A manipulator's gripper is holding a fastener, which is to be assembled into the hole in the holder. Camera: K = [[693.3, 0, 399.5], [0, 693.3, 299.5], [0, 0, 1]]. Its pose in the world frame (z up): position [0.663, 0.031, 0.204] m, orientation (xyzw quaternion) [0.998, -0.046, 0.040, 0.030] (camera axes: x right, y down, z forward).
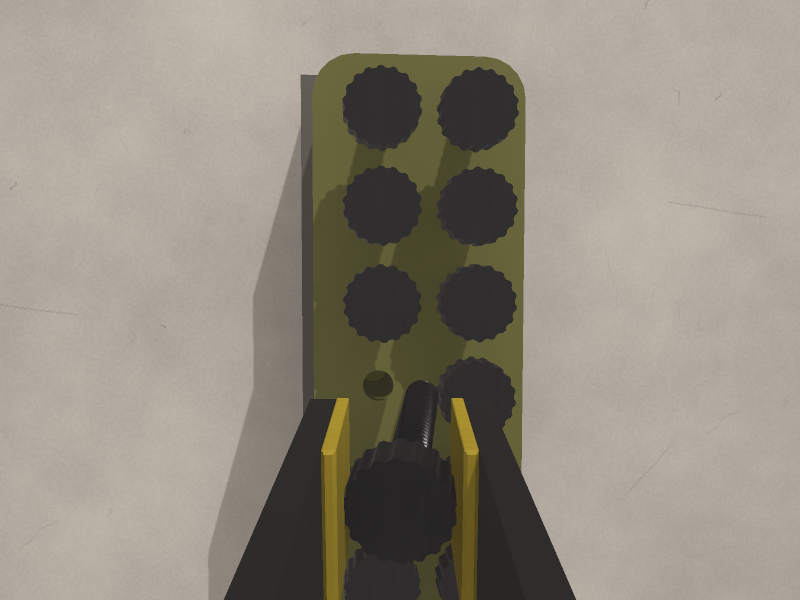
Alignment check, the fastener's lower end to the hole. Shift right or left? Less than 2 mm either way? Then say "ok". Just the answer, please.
Left
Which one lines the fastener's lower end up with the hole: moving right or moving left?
Left
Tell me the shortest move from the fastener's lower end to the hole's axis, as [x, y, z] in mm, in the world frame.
[-6.8, -1.3, 0.0]
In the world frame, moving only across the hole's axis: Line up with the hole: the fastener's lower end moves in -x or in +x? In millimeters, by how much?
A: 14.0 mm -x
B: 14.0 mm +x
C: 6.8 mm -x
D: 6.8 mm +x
C
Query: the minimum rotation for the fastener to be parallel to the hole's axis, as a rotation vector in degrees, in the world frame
[-10, 12, 0]
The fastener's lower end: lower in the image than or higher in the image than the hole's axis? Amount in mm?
Higher, 1.9 mm
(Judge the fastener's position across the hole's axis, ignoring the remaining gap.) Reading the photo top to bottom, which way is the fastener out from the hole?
Toward the top
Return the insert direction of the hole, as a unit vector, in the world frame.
[0.00, 0.00, -1.00]
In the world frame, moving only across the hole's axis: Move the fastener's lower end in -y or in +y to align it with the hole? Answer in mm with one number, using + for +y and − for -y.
-1.3
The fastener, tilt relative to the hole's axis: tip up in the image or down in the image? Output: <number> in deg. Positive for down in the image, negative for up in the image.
-11
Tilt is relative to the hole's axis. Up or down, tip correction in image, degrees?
Down 11°
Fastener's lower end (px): (422, 395)
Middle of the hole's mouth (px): (378, 385)
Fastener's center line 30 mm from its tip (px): (405, 477)
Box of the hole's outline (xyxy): [363, 370, 393, 400]
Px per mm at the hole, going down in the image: 4.8
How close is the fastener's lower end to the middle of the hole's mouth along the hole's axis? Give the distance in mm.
Can't tell exactly when looking along the axis: about 14 to 29 mm. A look from the side would settle it.
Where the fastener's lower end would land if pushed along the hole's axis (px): (410, 375)
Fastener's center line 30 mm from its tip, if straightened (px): (447, 438)
